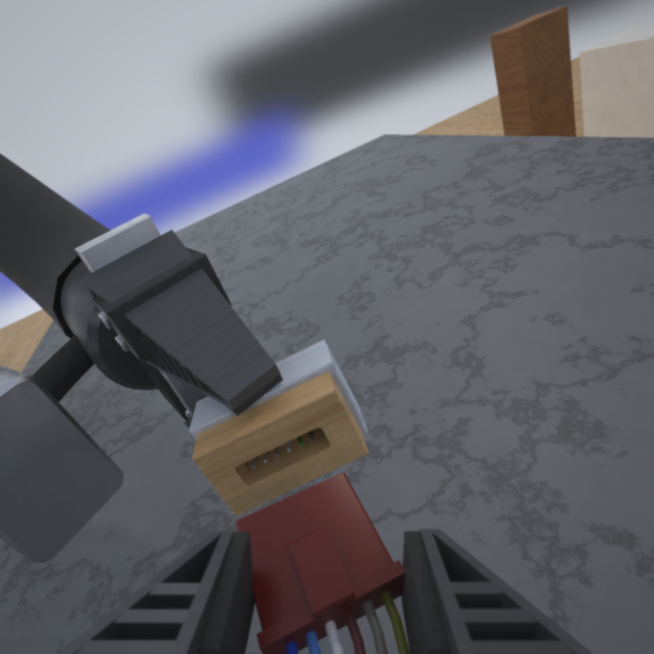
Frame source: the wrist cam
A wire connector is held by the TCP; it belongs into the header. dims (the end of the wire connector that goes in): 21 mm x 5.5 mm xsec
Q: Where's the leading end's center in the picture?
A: [294, 503]
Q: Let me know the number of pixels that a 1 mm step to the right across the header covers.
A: 4.5
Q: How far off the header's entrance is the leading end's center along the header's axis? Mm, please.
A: 18.9 mm
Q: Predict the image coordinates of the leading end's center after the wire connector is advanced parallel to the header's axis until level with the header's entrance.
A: [288, 441]
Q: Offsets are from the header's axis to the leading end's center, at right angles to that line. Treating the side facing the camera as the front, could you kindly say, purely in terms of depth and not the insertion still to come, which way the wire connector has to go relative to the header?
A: Toward the back
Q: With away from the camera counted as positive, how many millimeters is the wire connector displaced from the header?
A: -3.9 mm
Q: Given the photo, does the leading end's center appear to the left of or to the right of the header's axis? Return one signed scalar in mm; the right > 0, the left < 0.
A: 1.5
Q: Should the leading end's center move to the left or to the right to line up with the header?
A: left
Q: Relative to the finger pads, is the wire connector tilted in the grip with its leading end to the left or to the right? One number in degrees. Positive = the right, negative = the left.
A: -22
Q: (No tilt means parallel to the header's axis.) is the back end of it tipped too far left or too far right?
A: right
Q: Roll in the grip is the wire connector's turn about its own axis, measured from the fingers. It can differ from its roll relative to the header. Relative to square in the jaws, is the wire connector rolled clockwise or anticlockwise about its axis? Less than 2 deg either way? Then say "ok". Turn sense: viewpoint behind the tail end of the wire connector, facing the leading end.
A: anticlockwise
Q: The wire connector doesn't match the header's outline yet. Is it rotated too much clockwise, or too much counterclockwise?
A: It's rotated too much clockwise.
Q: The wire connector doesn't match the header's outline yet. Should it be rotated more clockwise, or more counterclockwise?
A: It should be rotated more counterclockwise.
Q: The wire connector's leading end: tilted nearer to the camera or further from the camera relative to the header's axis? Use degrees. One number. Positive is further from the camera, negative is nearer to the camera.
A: -9
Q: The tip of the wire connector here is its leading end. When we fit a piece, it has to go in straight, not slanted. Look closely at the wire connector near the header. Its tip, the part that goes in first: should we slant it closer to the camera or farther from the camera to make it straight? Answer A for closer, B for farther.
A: B
